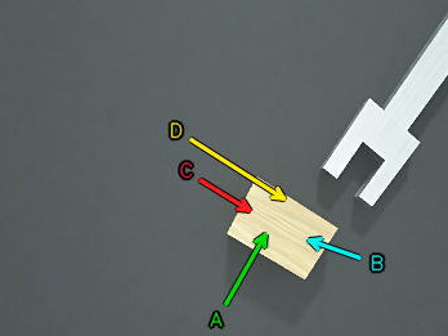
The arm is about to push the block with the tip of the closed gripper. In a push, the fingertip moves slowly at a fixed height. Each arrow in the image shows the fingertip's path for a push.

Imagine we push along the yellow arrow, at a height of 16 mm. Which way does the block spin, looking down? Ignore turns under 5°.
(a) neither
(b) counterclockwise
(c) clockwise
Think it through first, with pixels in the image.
The push goes from [191, 139] to [283, 198].
In the image, it goes mostly right.
The center of mass is at [280, 229].
The push's line passes above the center of mass.
Pushing right, above the center of mass, turns it clockwise.
Answer: c
